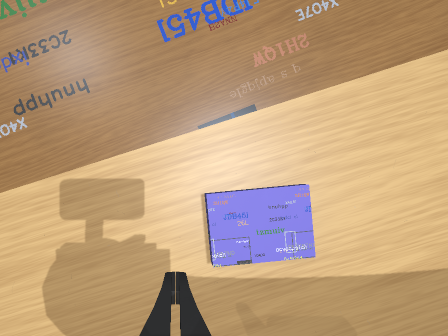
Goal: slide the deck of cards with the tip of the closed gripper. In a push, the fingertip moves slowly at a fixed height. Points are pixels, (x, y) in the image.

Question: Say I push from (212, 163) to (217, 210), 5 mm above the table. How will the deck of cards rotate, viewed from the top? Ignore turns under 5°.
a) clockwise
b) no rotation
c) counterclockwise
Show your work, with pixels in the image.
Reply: In the image, it goes mostly down.
The center of mass is at (258, 224).
The push's line passes left of the center of mass.
Pushing down, left of the center of mass, turns it counterclockwise.
Answer: c
